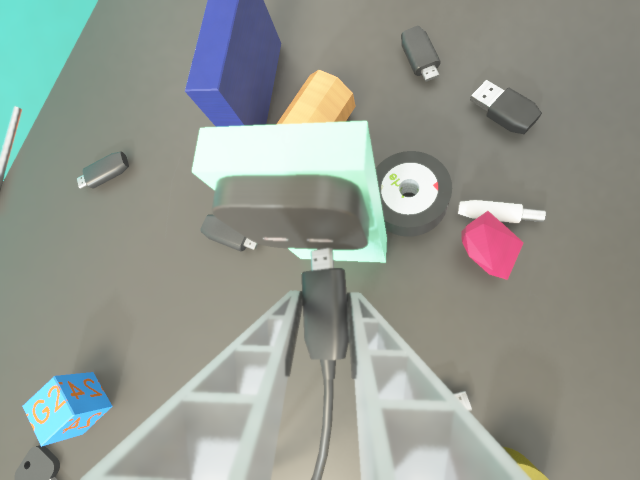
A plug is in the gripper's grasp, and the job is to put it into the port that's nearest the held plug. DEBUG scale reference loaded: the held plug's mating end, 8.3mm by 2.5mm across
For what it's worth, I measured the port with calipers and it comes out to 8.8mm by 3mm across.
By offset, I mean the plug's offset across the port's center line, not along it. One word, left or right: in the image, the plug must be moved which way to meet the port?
left

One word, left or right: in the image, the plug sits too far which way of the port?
right

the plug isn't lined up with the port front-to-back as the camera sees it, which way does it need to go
forward, toward the camera

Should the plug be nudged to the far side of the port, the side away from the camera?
No

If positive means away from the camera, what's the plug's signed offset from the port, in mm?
+2.8 mm

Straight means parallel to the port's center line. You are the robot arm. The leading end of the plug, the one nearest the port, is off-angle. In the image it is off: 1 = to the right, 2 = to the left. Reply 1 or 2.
2
